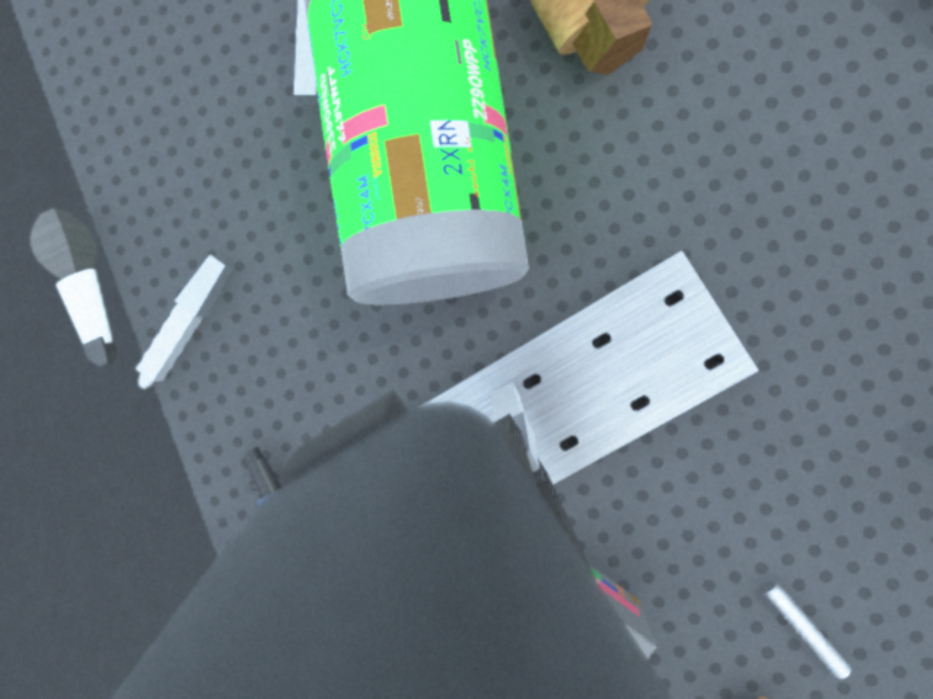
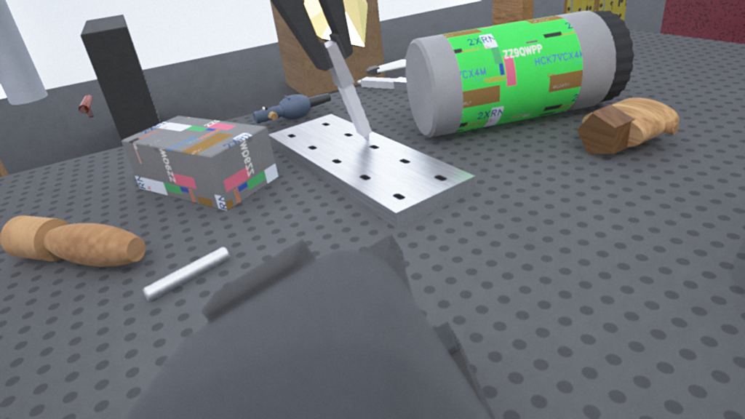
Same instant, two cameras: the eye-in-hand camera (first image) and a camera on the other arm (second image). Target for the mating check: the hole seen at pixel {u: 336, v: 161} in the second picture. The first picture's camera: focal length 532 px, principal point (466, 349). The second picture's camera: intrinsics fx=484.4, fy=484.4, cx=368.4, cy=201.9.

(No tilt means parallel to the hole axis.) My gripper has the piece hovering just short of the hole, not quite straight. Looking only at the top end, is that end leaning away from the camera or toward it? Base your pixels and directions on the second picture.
Toward the camera.
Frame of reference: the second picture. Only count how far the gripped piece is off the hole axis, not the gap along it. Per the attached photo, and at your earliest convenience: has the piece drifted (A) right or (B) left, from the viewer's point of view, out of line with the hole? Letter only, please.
A
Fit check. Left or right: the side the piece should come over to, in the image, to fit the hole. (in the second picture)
Left
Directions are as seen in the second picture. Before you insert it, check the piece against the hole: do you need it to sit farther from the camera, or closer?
Closer
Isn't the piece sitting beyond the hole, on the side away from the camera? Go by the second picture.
Yes
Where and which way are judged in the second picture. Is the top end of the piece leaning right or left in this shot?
Left.
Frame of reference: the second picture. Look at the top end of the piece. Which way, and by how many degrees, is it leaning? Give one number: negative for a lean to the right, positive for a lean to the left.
+13°
